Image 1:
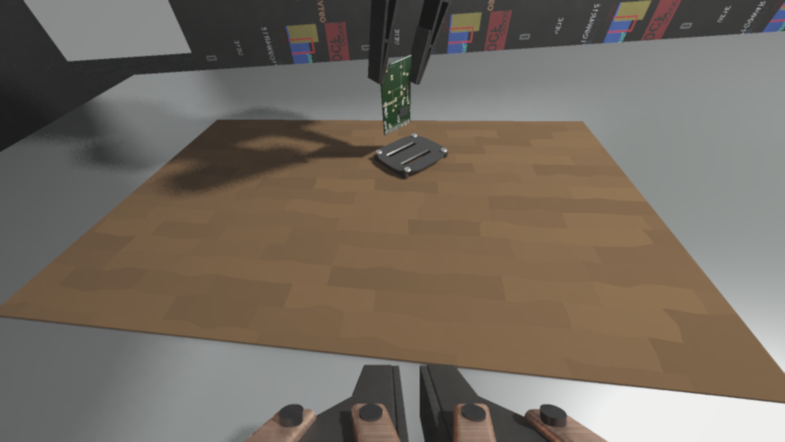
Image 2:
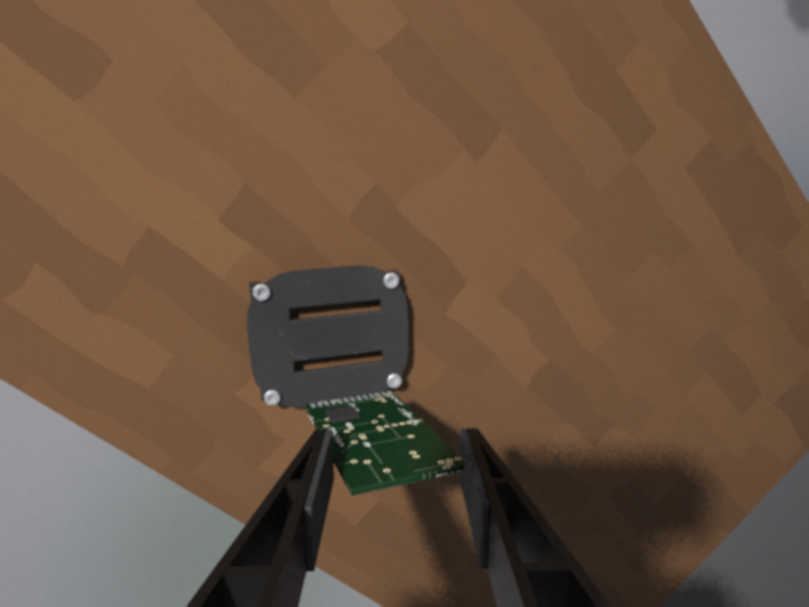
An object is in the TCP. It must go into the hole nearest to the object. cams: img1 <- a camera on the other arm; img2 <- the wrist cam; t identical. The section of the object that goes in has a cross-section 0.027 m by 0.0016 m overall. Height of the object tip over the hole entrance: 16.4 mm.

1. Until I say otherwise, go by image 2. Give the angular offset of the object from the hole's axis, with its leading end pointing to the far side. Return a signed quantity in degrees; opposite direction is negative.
3

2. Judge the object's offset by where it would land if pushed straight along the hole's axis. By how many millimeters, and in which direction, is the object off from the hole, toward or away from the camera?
5 mm away from the camera

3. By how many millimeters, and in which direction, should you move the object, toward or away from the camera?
5 mm toward the camera

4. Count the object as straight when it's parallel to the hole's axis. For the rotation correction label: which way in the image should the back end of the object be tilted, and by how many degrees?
Left, 7°

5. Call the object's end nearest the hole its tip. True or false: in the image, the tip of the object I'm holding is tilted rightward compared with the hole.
False
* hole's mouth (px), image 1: (402, 149)
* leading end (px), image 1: (397, 128)
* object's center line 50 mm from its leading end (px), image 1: (395, 64)
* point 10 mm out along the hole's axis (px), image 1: (402, 138)
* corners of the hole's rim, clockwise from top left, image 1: (387, 154), (413, 142), (416, 143), (390, 156)
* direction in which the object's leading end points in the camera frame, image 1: [0.07, 0.62, 0.78]
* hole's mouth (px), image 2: (339, 362)
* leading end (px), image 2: (349, 399)
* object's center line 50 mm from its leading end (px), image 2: (408, 474)
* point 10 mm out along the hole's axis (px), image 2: (345, 373)
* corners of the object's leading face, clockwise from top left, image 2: (304, 403), (391, 390), (391, 395), (305, 409)
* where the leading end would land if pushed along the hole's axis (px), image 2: (340, 378)
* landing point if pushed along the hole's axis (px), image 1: (397, 146)

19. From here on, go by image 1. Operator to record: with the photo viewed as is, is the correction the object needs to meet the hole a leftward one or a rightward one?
Rightward

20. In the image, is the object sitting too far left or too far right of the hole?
Left
